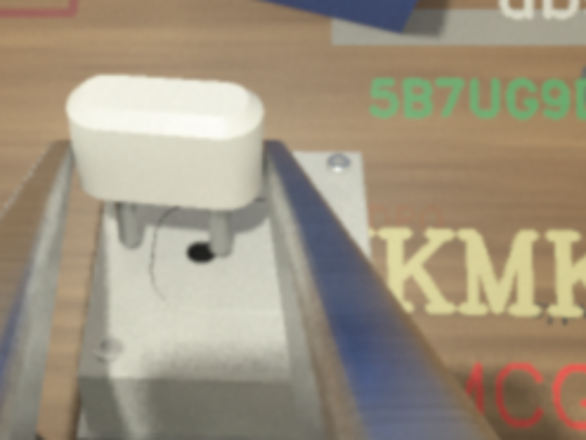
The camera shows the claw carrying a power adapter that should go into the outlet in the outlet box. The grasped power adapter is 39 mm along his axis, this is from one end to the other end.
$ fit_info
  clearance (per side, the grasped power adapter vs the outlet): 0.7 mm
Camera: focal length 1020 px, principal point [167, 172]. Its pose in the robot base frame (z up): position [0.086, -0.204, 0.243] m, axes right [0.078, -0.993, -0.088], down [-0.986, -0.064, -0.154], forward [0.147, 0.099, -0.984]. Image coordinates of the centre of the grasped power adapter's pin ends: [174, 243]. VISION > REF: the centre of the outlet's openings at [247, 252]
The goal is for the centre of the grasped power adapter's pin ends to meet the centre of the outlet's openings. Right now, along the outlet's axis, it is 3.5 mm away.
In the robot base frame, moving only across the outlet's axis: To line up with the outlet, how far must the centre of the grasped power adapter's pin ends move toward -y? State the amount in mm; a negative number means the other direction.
15
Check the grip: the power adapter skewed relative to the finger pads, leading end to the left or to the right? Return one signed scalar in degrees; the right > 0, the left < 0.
3.2
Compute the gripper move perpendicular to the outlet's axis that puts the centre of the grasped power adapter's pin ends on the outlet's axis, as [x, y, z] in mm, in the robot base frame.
[1.6, -14.9, -0.6]
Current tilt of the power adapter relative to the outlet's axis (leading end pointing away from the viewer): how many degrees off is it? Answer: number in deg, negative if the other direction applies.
0.0
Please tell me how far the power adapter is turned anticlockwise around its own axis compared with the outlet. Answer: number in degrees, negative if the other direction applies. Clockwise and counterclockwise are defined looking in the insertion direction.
-5.9
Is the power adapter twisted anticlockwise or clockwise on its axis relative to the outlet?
Clockwise
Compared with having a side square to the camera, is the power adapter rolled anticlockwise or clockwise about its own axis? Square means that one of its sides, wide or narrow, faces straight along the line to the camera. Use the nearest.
Clockwise
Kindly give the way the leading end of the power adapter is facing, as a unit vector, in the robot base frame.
[-0.61, -0.03, -0.79]
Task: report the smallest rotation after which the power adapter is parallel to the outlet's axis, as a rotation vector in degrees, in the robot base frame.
[0, 0, 0]
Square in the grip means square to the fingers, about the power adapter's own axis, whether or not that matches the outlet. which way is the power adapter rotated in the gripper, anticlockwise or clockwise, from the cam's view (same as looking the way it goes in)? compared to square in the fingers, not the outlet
clockwise
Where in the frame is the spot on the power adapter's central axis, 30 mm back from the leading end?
[166, 134]
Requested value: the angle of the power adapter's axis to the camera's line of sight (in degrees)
42.5°
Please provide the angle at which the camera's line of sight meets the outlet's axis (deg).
41.8°
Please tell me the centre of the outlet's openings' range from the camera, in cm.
21.3 cm
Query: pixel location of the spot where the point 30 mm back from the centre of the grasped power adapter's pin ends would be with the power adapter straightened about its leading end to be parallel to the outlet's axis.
[166, 134]
